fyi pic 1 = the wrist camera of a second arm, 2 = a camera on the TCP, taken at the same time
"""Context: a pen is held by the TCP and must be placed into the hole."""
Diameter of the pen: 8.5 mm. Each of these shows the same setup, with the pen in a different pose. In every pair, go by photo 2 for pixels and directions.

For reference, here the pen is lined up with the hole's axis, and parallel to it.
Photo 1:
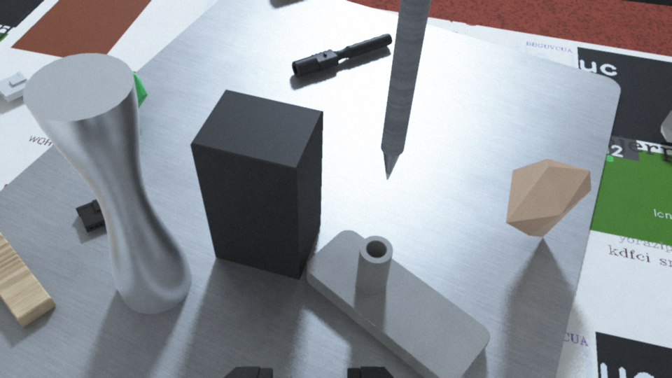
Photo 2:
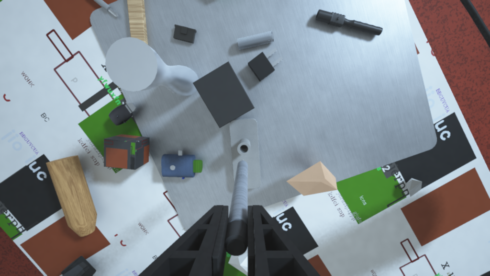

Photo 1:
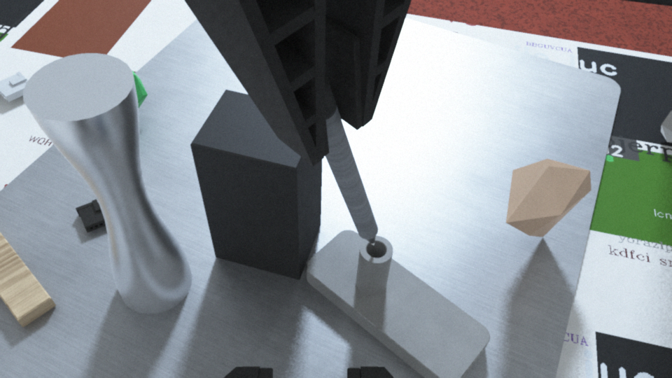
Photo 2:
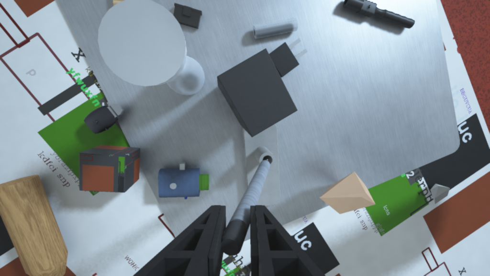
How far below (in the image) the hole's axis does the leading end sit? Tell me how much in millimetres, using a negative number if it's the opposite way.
-1
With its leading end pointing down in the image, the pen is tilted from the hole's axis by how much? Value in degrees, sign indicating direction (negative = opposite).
-1

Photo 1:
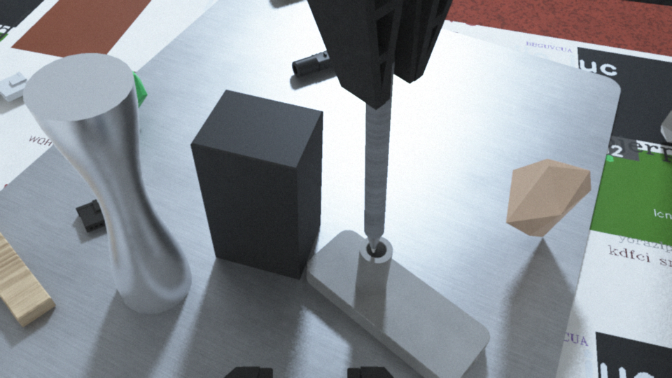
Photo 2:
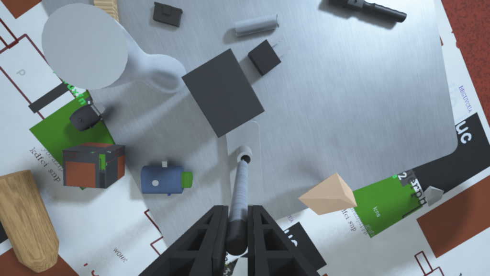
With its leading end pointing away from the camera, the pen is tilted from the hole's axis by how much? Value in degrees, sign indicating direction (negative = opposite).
+2
